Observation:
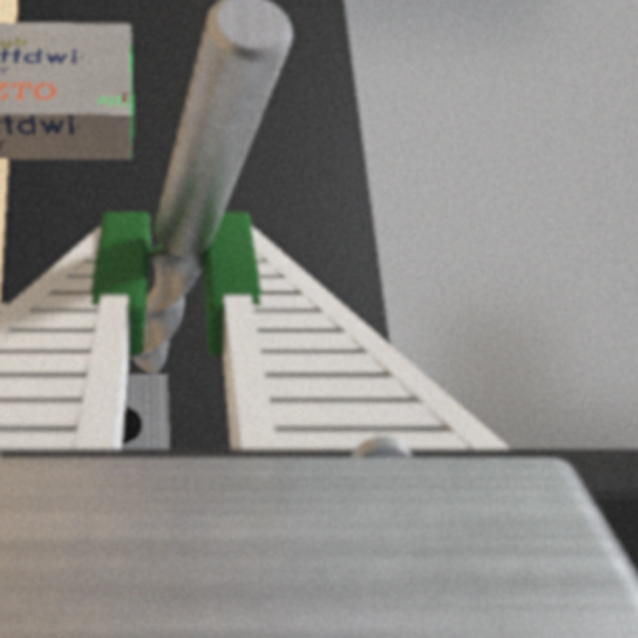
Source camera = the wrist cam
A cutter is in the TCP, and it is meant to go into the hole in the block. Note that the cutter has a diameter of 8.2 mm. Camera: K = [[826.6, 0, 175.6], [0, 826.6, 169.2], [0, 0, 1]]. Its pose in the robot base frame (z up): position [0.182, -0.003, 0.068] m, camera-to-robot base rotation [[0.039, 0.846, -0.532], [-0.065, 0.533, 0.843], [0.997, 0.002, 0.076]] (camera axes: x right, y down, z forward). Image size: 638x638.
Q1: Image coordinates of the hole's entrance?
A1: (124, 424)
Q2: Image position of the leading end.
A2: (143, 357)
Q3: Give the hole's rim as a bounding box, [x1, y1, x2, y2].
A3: [106, 406, 142, 443]
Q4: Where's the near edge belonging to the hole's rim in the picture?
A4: (123, 443)
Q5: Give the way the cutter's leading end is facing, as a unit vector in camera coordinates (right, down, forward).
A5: [-0.14, 0.52, 0.85]
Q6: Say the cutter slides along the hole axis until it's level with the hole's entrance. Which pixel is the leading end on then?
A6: (138, 414)
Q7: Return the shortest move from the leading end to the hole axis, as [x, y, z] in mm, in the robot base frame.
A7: [2.3, 0.0, -3.2]
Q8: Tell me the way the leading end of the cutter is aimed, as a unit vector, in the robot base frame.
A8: [-0.02, 1.00, -0.07]
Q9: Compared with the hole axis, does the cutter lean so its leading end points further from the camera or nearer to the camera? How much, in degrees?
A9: 1° further
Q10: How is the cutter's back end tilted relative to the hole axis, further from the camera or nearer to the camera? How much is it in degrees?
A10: 1° nearer
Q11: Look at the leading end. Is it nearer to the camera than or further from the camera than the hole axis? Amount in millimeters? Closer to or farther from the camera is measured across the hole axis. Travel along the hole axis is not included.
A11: 2.6 mm further
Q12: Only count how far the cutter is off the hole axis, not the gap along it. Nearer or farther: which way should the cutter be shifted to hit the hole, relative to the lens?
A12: Nearer
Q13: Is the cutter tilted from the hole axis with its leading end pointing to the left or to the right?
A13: Left
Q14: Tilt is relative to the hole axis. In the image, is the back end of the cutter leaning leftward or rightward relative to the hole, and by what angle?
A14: Rightward, 4°
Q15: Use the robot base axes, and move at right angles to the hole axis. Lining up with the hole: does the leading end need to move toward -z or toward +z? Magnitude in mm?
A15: 3.2 mm -z
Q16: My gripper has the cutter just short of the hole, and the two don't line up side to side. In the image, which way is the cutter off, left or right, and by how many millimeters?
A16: Right, 3.0 mm
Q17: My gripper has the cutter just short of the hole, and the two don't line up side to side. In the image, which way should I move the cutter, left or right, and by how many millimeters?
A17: Left, 3.0 mm
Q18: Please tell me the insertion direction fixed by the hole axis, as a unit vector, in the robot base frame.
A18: [0.00, 1.00, 0.00]
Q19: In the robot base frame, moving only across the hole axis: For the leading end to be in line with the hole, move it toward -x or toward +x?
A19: +x
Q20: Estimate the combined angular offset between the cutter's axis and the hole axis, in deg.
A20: 4
